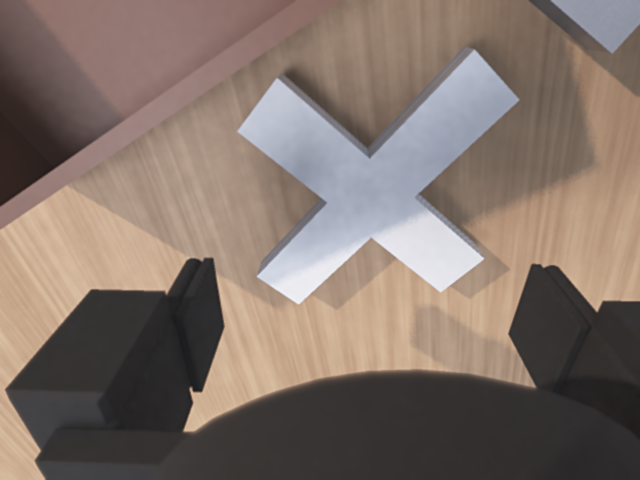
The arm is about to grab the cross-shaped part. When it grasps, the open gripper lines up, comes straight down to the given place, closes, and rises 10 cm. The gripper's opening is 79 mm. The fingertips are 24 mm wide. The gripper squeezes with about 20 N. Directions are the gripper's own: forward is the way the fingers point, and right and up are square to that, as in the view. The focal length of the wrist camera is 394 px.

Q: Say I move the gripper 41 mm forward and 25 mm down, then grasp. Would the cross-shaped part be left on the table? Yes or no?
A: Yes
